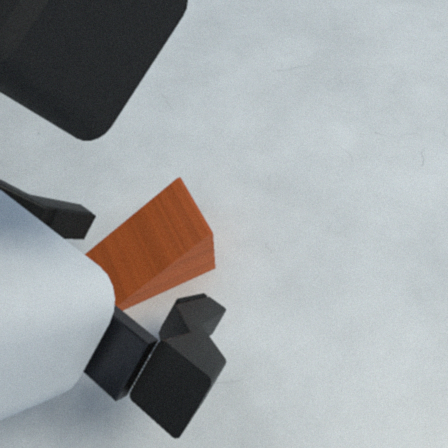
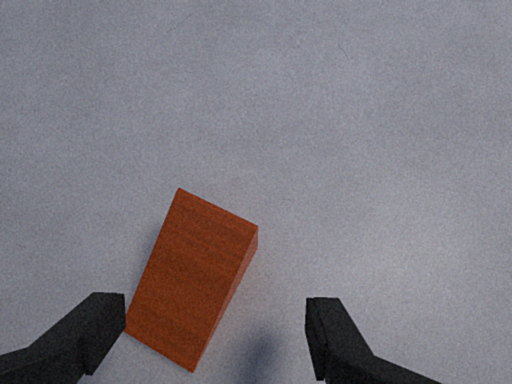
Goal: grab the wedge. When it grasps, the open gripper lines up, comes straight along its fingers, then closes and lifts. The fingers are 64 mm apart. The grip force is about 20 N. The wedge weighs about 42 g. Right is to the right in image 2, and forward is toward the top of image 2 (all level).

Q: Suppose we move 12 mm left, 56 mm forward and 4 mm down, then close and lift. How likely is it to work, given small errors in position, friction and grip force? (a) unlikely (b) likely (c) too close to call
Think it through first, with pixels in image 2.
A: Open fingertips: (125, 174) and (269, 177)
Their height above the table: 34 mm
Way in: clear.
The fingers overlap it by 7 mm from their tips.
They meet a corner or a slope.
That's too steep for friction to hold.
Answer: a

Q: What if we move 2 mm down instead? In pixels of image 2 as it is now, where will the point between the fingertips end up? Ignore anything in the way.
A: (216, 312)

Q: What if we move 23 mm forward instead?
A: (218, 248)
